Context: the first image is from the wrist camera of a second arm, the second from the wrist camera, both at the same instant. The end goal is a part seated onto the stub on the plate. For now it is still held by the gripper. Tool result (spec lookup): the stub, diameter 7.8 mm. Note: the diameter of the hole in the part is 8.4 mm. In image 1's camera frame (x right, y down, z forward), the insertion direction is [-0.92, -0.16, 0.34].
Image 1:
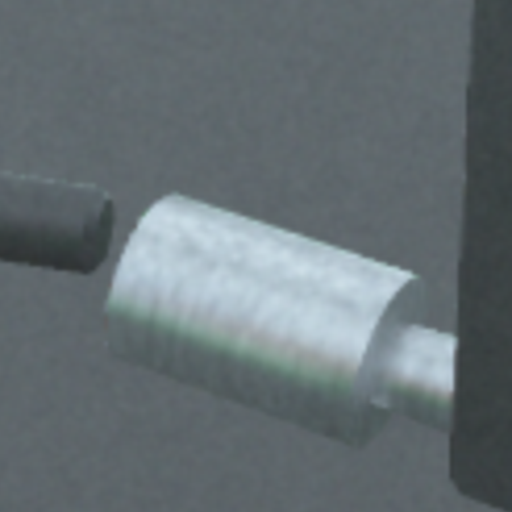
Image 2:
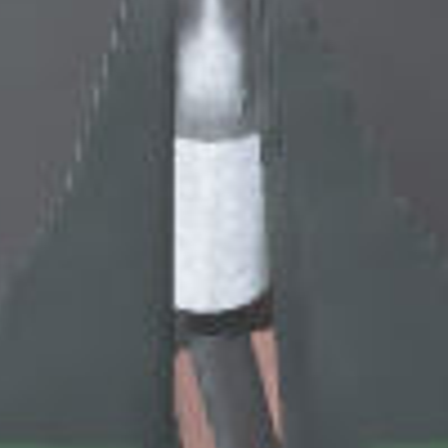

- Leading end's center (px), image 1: (146, 276)
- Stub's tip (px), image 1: (104, 232)
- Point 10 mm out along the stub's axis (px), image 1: (216, 249)
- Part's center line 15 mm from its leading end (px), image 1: (302, 332)
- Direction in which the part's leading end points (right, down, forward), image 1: [-0.82, -0.33, 0.47]
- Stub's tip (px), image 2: (213, 319)
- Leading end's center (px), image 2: (205, 275)
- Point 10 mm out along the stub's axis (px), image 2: (196, 255)
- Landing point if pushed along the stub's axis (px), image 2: (212, 299)
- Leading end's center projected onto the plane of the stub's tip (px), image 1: (103, 269)
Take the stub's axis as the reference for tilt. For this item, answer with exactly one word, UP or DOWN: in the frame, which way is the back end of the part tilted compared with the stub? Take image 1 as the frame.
DOWN
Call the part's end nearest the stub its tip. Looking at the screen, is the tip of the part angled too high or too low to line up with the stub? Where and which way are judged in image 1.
Too high
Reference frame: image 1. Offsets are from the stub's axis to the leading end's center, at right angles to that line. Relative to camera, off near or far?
Far
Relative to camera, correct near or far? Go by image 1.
Near
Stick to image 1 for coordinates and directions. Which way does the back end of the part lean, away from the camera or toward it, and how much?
Toward the camera, 9 degrees.
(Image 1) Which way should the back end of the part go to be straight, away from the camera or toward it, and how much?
Away from the camera, 9 degrees.
